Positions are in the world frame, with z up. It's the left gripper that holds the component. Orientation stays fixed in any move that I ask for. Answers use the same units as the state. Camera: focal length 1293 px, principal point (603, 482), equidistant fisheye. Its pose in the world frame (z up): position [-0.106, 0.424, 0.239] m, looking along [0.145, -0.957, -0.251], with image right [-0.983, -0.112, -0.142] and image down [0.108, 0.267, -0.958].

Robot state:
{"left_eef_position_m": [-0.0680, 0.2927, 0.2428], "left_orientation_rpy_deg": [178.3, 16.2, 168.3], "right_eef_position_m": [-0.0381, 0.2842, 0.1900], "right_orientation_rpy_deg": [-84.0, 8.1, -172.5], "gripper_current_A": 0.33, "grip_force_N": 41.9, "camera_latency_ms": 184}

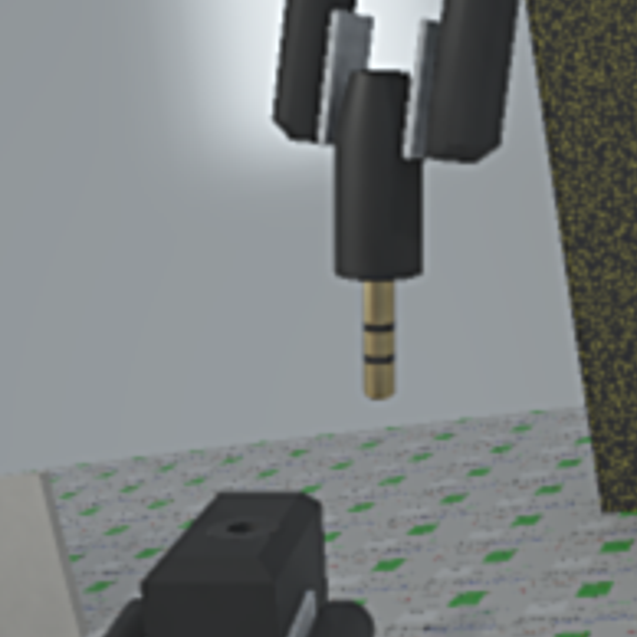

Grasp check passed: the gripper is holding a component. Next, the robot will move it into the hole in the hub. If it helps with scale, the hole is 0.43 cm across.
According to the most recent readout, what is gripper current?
0.33 A
